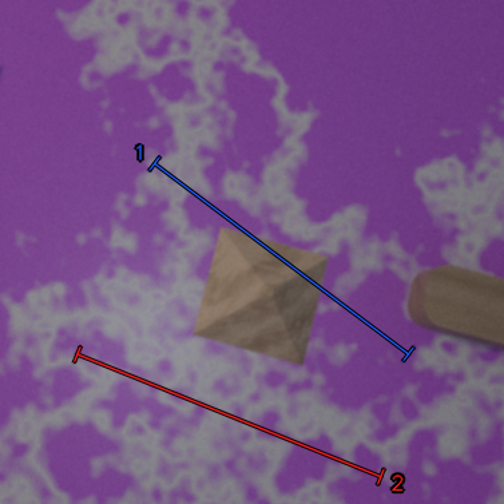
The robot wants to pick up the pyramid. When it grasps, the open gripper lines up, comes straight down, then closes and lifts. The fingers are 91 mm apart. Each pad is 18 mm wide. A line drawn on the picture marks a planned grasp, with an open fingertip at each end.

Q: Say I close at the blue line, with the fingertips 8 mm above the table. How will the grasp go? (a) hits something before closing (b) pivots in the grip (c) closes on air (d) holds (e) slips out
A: e
